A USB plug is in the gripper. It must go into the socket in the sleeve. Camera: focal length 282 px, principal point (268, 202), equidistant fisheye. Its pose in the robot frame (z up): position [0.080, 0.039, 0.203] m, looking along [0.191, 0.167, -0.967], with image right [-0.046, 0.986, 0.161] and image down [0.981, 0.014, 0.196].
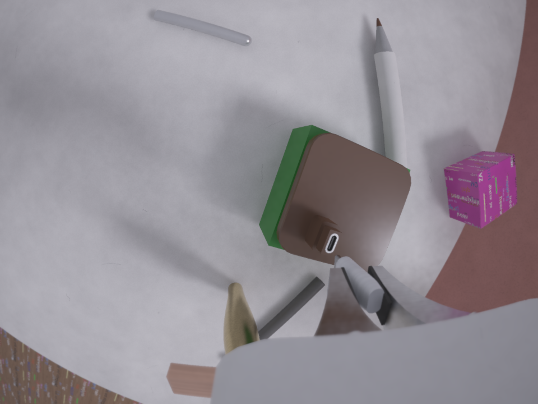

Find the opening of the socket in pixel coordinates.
(331, 243)
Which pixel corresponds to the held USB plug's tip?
(336, 262)
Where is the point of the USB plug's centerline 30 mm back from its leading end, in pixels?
(368, 294)
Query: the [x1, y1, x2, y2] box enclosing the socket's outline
[327, 235, 336, 251]
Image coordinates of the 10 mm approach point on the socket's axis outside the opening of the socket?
(339, 250)
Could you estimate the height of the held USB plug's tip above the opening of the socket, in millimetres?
14 mm
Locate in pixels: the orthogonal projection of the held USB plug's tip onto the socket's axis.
(342, 253)
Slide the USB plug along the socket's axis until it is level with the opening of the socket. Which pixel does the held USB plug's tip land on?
(326, 252)
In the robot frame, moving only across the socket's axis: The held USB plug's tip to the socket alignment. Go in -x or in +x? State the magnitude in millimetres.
-x, 5 mm
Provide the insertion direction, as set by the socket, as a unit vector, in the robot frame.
[0.00, 0.00, -1.00]
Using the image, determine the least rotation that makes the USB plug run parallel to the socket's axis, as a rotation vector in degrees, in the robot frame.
[2, -1, 0]
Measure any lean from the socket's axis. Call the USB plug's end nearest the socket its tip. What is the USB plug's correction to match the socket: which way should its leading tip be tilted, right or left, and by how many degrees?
Right, 2 degrees
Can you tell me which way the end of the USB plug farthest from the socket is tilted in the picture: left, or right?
Right
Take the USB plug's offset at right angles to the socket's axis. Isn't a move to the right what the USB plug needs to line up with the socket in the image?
Yes
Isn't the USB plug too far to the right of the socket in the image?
No
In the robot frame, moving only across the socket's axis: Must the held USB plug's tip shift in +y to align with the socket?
Yes
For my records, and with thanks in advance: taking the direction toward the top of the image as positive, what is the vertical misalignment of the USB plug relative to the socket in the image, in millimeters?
-4 mm
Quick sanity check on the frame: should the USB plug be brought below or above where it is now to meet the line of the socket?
Above
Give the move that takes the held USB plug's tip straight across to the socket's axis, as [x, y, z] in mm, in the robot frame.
[-4.5, 2.5, 0.0]
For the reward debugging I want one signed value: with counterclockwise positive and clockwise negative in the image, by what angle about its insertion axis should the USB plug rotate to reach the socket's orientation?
-20°
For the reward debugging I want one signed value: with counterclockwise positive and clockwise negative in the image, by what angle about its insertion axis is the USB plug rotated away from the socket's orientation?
20°
